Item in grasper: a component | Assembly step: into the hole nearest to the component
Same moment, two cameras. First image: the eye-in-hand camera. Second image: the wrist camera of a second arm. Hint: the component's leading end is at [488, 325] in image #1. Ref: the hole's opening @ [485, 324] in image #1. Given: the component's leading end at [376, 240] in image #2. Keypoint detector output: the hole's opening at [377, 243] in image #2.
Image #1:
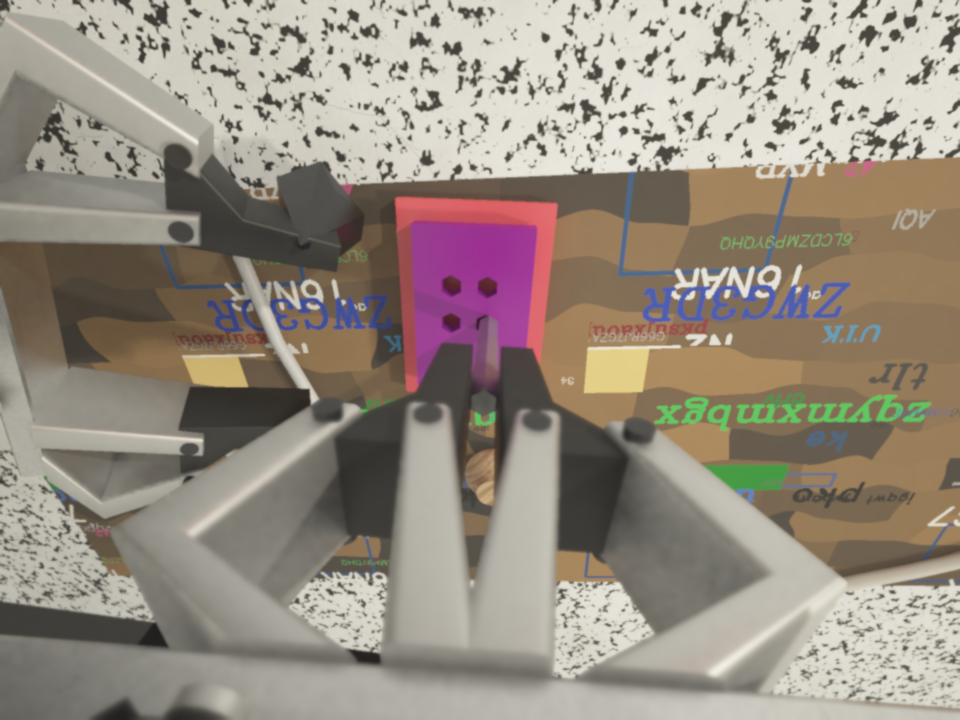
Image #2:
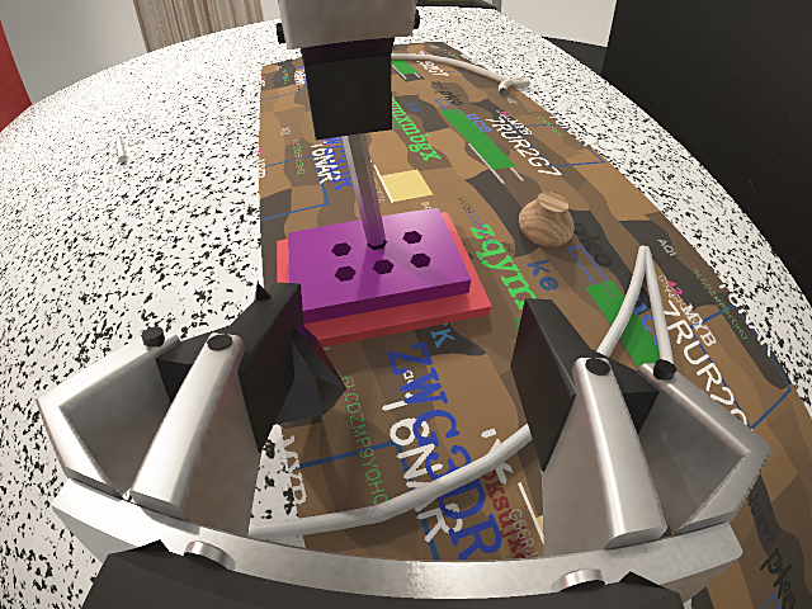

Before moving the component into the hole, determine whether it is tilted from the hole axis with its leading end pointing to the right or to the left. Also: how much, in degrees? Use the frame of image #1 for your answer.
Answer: 0.0°
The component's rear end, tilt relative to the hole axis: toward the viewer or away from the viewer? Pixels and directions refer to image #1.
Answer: Toward
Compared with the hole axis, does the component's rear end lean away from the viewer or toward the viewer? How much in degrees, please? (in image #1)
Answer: Toward, 5.5°
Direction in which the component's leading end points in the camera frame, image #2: [0.10, 0.59, 0.80]
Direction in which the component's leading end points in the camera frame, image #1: [0.04, -0.36, 0.93]
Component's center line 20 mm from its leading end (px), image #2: [366, 197]
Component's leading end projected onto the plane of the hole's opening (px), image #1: [488, 324]
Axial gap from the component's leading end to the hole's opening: 0 mm
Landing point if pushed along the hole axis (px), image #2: [376, 241]
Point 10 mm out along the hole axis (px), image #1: [484, 336]
